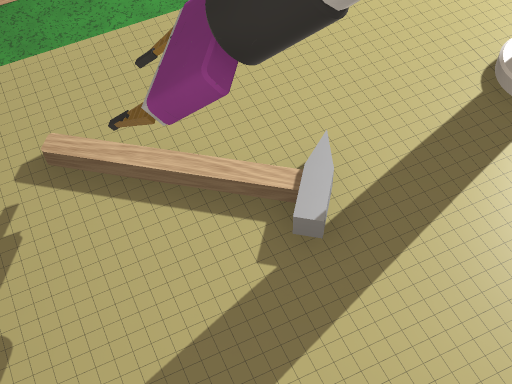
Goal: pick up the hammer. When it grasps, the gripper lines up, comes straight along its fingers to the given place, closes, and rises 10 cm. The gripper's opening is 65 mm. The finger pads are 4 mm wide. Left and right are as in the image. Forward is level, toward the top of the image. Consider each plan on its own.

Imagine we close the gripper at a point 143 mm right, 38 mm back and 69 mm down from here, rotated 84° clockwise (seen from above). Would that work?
No.

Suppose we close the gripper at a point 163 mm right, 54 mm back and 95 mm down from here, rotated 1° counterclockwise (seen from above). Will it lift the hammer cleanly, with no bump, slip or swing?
No

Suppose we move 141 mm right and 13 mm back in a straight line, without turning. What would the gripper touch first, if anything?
Nothing

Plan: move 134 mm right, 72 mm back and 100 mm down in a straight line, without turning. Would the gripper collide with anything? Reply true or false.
true

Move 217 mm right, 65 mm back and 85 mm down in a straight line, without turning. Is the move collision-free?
No.

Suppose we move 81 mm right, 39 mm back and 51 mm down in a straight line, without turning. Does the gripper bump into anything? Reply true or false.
false
